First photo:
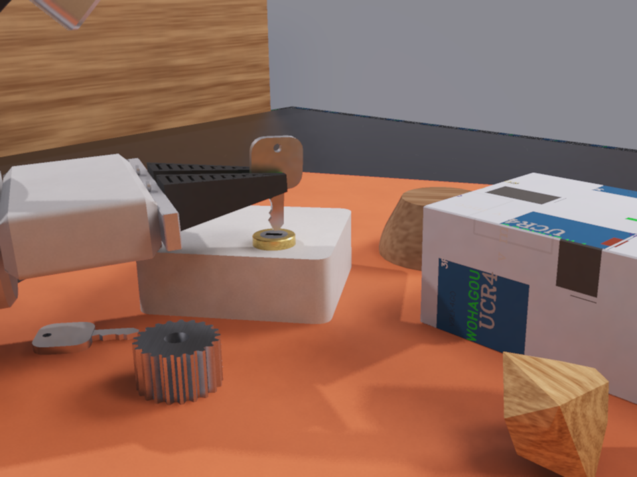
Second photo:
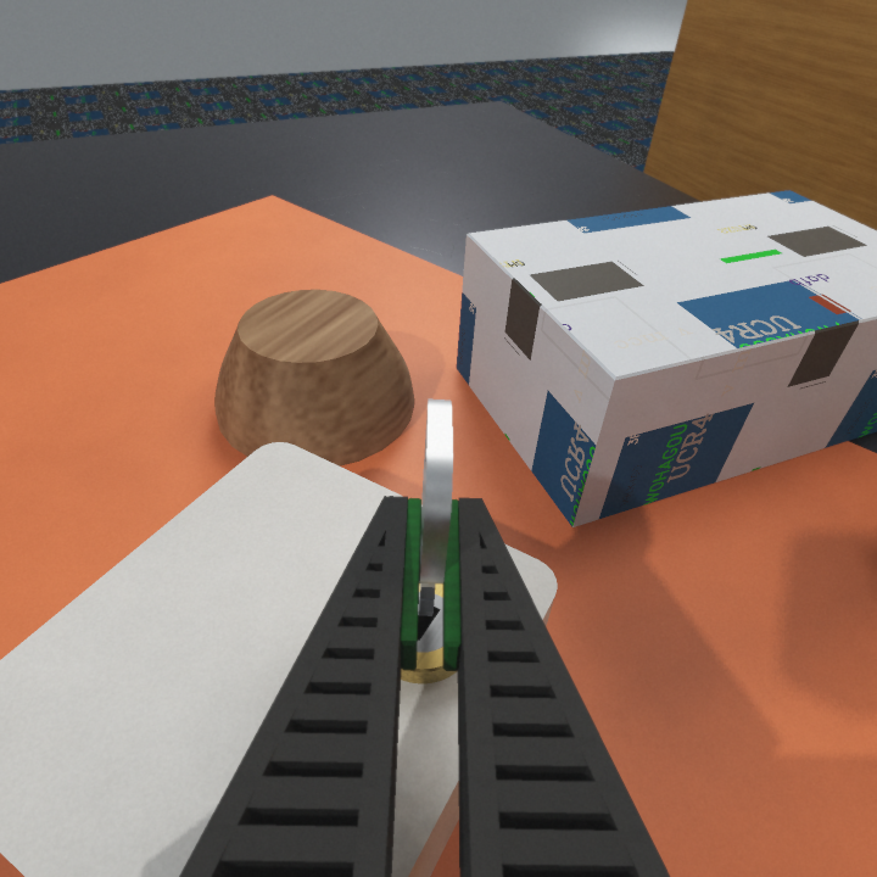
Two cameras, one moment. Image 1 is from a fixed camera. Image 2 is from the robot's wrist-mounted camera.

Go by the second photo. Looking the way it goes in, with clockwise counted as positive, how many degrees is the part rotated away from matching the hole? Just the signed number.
-30
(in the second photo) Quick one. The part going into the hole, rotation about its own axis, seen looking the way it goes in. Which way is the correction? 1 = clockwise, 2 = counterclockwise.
1
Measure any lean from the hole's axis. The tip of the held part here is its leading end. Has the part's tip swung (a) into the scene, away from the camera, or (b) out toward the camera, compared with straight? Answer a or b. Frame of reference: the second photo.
b
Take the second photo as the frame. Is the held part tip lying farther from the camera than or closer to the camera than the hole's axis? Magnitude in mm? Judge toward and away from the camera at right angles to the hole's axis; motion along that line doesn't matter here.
0.8 mm farther
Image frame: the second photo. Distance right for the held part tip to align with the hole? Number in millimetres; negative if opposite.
-0.4
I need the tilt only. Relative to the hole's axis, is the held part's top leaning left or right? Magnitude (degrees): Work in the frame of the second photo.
1° right
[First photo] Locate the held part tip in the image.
[275, 229]
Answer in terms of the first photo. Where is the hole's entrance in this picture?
[273, 234]
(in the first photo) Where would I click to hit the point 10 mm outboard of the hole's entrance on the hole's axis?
[273, 214]
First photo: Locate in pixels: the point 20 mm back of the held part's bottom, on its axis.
[276, 189]
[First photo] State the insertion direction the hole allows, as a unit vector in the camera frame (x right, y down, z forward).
[0.02, 0.95, 0.30]
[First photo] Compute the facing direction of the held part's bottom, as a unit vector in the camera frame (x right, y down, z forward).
[-0.03, 0.95, 0.31]
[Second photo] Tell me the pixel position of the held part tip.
[425, 611]
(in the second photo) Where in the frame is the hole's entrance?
[422, 621]
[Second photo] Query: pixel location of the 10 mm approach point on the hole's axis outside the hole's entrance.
[424, 591]
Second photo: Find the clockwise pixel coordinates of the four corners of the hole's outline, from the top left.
[426, 602], [440, 609], [419, 641], [404, 632]
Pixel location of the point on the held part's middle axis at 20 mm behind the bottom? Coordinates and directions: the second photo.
[431, 542]
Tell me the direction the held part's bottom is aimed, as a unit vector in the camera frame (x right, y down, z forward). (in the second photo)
[-0.06, 0.77, 0.63]
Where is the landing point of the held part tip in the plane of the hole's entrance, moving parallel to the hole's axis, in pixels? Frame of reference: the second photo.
[425, 617]
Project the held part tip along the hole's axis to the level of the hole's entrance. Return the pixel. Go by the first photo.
[275, 234]
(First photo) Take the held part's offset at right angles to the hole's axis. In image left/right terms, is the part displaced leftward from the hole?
No
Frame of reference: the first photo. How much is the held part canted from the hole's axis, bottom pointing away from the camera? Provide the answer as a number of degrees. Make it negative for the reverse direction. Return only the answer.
0
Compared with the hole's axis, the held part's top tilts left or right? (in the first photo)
right
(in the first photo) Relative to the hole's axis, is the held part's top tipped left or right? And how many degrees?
2° right
